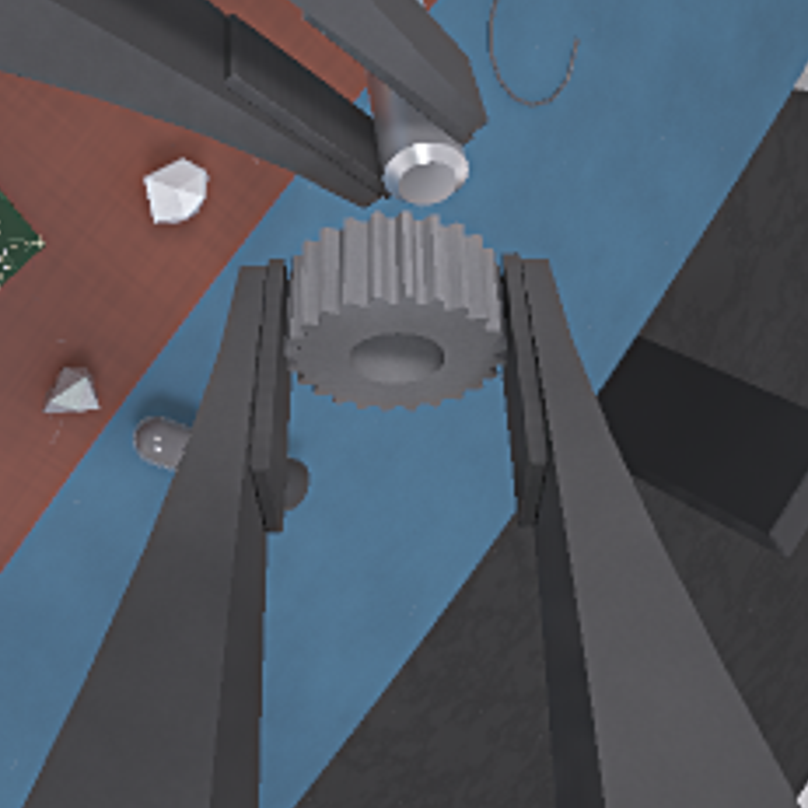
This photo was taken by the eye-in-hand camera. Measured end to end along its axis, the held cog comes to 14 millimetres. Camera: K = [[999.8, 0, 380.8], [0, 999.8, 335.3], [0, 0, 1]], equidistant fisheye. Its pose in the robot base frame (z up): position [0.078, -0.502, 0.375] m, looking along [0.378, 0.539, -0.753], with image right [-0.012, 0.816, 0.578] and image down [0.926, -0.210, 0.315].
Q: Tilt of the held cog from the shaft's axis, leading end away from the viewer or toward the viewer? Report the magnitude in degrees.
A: 4 degrees toward
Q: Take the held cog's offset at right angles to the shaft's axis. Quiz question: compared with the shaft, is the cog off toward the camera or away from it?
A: Away from it
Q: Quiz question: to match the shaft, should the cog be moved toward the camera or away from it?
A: Toward it
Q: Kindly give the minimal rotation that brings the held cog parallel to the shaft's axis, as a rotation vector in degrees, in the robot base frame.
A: [-5, -6, 0]
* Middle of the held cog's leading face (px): (394, 278)
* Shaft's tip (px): (427, 183)
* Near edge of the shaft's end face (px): (424, 162)
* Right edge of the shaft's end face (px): (457, 178)
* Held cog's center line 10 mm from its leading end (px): (395, 335)
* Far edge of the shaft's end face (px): (431, 203)
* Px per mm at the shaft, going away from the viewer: 4.6
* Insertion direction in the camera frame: [-0.12, -0.79, 0.60]
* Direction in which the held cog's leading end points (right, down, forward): [-0.01, -0.85, 0.53]
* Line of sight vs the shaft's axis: 45 degrees
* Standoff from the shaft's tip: 14.1 mm
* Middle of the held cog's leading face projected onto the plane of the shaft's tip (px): (382, 210)
